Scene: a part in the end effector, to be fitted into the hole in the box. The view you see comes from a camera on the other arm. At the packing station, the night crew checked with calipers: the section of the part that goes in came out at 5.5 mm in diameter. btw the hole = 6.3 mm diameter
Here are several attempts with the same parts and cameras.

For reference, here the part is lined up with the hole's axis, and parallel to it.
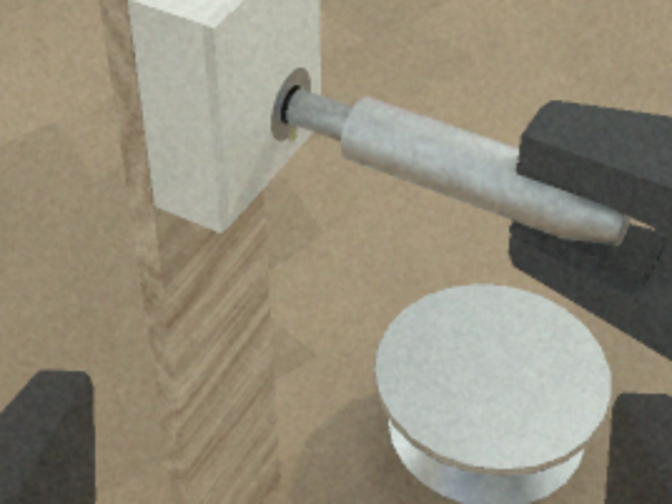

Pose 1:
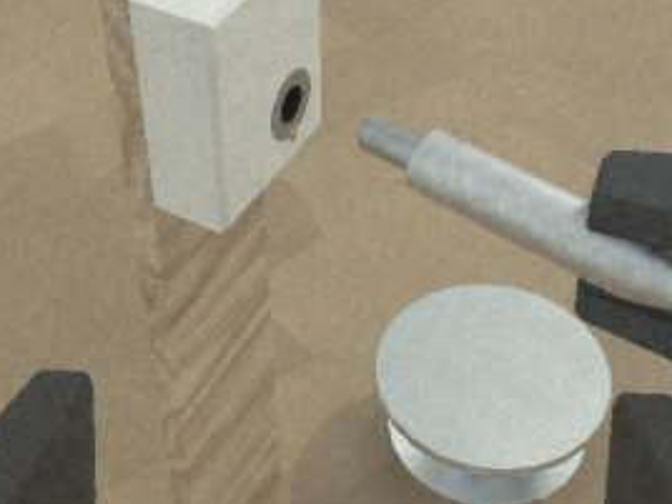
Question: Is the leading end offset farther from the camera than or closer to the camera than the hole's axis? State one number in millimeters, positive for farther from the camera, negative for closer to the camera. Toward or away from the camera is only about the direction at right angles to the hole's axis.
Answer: 3.6

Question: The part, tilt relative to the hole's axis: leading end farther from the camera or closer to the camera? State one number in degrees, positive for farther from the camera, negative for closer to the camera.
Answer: 5.9

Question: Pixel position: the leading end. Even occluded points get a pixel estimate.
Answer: (364, 129)

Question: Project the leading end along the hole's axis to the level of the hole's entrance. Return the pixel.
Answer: (300, 107)

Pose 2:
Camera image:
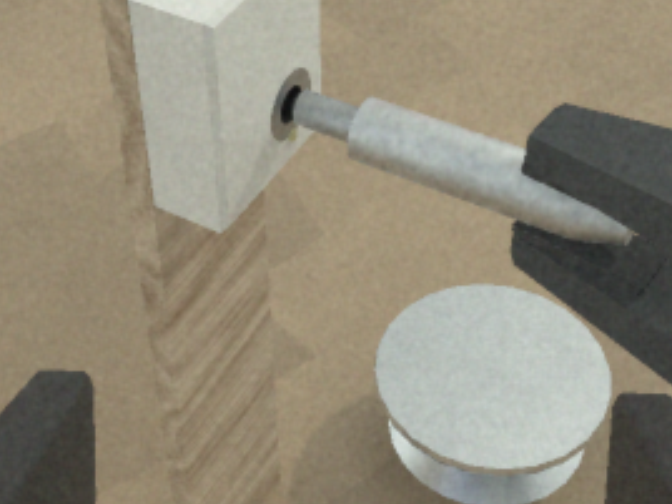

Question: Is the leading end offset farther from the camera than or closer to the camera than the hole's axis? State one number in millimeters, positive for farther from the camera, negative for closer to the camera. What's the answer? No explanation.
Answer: 0.1

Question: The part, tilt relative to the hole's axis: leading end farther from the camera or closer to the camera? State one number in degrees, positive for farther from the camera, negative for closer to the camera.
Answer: -0.6

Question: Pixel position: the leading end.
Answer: (297, 105)

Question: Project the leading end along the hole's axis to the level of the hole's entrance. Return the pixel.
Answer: (291, 103)

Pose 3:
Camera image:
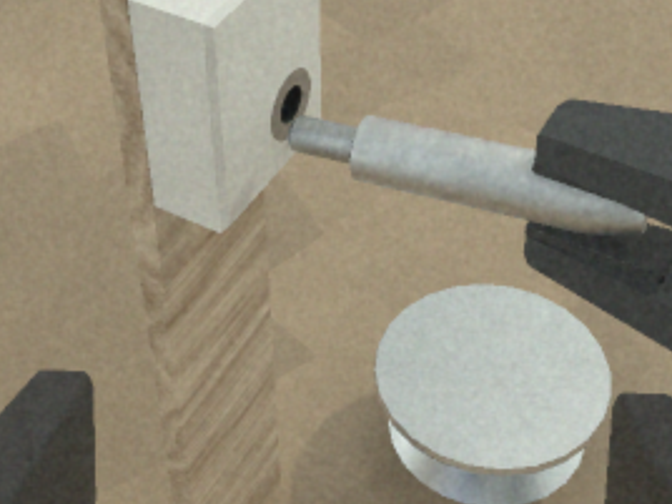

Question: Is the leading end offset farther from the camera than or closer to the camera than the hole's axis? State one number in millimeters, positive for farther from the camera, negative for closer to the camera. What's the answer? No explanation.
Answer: -1.8

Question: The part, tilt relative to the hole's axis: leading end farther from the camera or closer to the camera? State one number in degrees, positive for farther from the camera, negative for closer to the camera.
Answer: -3.1

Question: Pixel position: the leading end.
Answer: (293, 132)

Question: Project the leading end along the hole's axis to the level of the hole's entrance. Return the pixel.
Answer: (277, 126)

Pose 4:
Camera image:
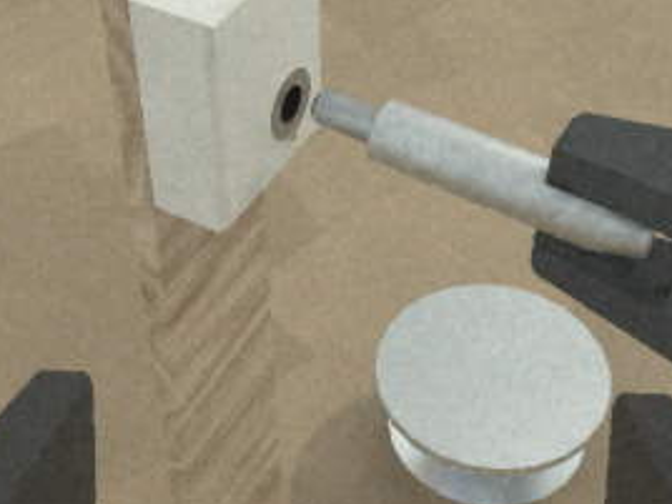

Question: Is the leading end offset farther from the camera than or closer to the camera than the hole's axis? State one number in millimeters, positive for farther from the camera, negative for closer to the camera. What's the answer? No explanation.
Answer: 1.2

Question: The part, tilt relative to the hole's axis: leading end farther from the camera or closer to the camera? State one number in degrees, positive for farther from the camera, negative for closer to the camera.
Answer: -2.2

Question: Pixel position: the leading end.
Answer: (317, 104)

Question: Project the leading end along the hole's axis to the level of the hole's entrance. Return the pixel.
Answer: (297, 97)

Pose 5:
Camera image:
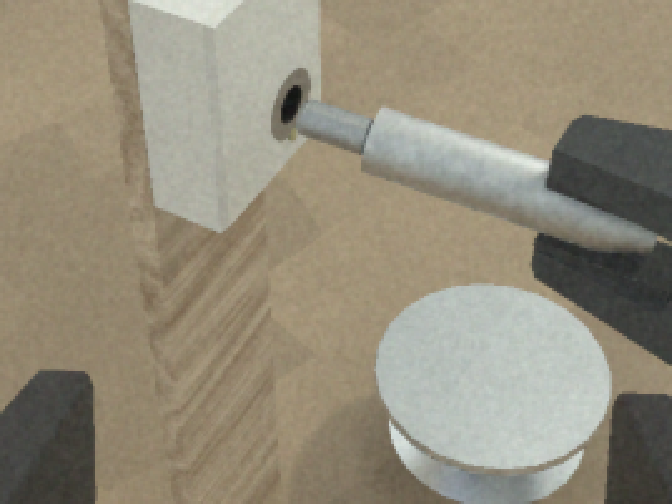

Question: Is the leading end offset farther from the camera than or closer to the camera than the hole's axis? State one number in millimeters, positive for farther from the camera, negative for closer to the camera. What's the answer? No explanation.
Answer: -6.2

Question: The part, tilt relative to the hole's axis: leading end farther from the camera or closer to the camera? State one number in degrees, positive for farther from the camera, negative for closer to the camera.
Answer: -11.4

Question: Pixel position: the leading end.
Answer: (300, 115)

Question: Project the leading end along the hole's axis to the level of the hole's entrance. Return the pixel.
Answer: (272, 104)

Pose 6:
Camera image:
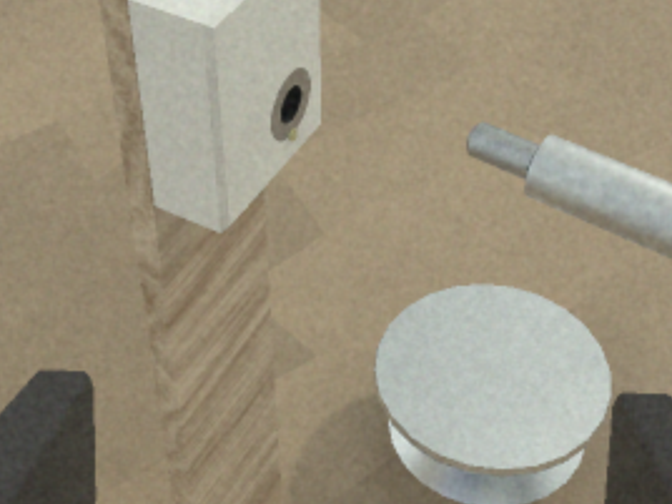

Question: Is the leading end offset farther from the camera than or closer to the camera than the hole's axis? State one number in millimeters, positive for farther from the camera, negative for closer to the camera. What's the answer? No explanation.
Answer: 9.6

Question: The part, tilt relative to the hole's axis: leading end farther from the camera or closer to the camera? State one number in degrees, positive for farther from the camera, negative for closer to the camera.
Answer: 0.9

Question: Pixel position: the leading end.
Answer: (472, 136)

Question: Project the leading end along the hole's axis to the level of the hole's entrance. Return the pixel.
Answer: (324, 86)

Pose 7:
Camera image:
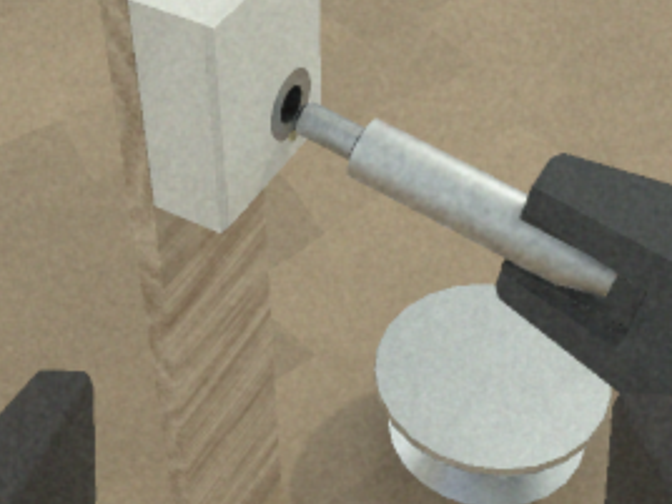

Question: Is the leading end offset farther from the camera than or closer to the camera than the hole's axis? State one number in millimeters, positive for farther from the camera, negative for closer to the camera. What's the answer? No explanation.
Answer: 3.6

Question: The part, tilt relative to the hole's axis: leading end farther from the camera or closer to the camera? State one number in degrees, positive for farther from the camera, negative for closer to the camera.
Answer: -6.8

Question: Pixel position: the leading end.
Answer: (300, 115)

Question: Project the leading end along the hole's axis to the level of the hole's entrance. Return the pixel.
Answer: (298, 114)
